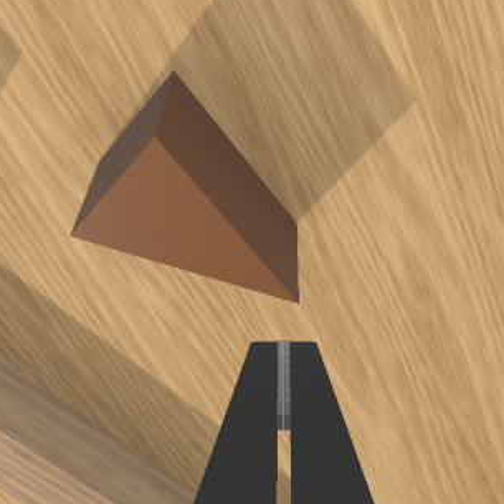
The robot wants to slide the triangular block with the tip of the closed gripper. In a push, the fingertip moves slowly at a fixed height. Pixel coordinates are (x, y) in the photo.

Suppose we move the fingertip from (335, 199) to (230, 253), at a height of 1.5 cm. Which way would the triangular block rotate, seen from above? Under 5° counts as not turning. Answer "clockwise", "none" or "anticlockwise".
clockwise
